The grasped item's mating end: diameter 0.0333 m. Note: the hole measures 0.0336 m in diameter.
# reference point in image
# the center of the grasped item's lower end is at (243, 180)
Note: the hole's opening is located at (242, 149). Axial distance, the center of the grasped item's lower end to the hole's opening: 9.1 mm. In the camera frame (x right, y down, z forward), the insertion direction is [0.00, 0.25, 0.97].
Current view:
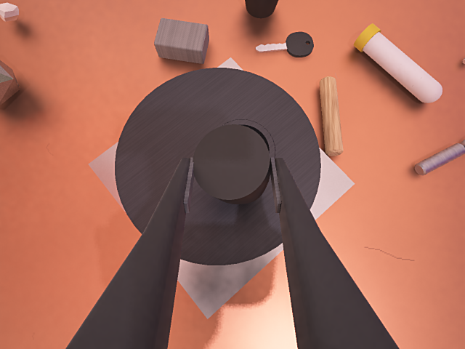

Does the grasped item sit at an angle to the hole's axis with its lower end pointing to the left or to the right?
right
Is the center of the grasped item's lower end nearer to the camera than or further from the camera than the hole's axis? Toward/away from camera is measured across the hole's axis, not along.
nearer
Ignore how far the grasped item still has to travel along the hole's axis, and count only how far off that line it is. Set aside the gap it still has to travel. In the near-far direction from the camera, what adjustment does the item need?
Move it farther from the camera.
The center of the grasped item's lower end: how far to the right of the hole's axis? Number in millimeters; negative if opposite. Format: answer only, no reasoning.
+2.8
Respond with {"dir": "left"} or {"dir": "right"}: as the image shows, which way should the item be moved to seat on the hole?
{"dir": "left"}
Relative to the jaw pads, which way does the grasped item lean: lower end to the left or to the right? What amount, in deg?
11° right
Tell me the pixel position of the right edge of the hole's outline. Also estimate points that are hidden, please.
(269, 153)
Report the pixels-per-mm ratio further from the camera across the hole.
1.5
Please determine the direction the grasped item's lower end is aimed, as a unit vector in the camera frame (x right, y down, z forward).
[0.19, 0.25, 0.95]
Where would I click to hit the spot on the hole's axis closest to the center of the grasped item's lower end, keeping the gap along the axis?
(242, 144)
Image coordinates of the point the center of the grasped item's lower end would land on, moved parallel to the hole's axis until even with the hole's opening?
(242, 183)
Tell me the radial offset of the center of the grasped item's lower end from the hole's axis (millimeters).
21.3
